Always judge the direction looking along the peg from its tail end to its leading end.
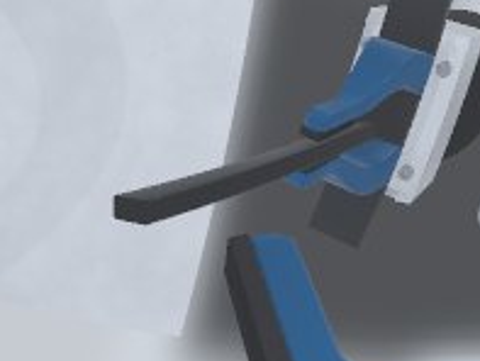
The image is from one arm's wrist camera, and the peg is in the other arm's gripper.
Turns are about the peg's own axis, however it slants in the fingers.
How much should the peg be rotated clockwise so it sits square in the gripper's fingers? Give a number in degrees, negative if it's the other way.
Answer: -23
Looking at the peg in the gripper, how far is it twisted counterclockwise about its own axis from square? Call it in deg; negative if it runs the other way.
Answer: -23
